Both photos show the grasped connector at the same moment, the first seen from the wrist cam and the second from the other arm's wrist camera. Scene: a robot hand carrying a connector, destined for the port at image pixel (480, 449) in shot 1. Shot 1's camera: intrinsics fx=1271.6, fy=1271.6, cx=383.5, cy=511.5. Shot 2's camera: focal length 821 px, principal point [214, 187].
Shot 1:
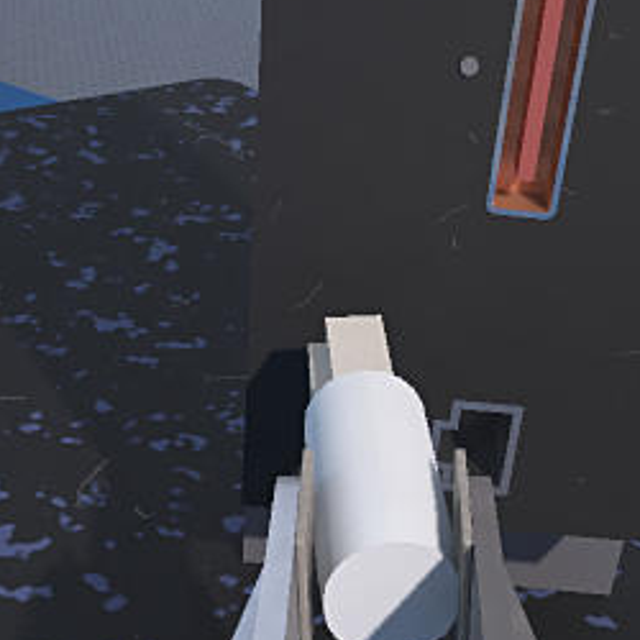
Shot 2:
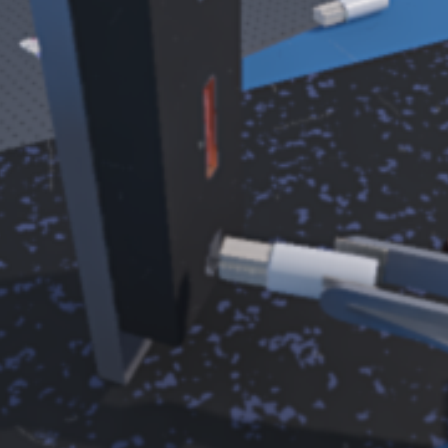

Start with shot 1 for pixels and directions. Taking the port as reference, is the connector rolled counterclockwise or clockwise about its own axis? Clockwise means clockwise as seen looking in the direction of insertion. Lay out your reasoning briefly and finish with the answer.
Across its tip, its midline runs from [317, 360] to [389, 356]
Matched to the port, that would run from [317, 356] to [389, 359]
So it's rolled about 6° counterclockwise
So: Counterclockwise
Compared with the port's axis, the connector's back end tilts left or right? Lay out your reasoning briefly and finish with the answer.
Tip at [353, 358]
30 mm back along its center line: [376, 502]
If it were straight, that would be at [341, 498]
The difference has a component of 35.0 px right
At about 9.73 px/mm, that's 35.0 / 9.73 = 3.6 mm
Its back end leans asin(3.6 / 30) = 7° that way, so its tip points left
So: Right
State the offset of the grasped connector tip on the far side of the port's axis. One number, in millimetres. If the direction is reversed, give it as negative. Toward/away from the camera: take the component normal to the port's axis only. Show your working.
Shot 1: tip at [353, 358], port at [480, 449]
Shot 2: tip at [223, 258], port at [215, 253]
Let g be the gap along the axis, d the offset away from shot 1's camera, and s the offset to the right in shot 1
s ≈ -16.3 mm
In shot 1 it looks -12.2 mm out along the axis: 0.54 g + 0.84 d + 0.07 s = -12.2
In shot 2 it looks 2.6 mm out along the axis: 0.96 g + 0.23 d + 0.18 s = 2.6
Solving: g = 10.5 mm, d = -19.9 mm
So: -19.9
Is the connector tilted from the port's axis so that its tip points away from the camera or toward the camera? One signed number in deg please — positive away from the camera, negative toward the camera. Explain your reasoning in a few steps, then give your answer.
Tip at [353, 358]
30 mm back along its center line: [376, 502]
If it were straight, that would be at [341, 498]
The difference has a component of 5.4 px away from the camera
At about 8.01 px/mm, that's 5.4 / 8.01 = 0.7 mm
Its back end leans asin(0.7 / 30) = 1° that way, so its tip points toward the camera
So: -1
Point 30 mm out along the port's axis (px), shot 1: [490, 585]
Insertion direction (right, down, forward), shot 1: [0.02, -0.58, 0.82]
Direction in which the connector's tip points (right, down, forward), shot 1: [-0.10, -0.59, 0.80]
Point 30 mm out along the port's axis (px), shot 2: [300, 274]
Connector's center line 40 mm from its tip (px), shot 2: [354, 280]
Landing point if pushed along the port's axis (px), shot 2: [191, 250]
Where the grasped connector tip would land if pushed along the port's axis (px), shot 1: [357, 319]
